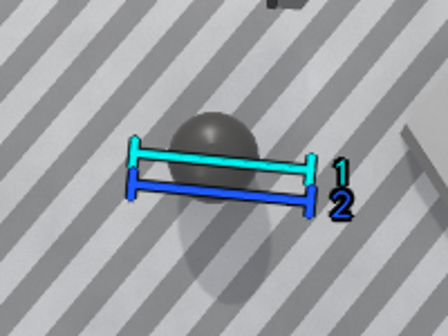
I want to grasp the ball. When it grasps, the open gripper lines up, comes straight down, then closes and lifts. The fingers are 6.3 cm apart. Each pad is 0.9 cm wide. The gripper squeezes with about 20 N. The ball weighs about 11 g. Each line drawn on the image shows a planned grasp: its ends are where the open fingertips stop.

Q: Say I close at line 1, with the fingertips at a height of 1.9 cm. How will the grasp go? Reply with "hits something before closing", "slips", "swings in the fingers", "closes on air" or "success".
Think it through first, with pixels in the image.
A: Open fingertips: (133, 152) and (310, 170)
Way in: clear.
The fingers overlap it by 1.4 cm from their tips.
Width at the pads: 3.1 cm
Once gripped, the pads press on it about 10° from head-on.
Weight: about 11 g
Center of mass: (213, 158), 0.2 cm horizontally from the middle of where it's gripped
The pads can hold that.
Answer: success
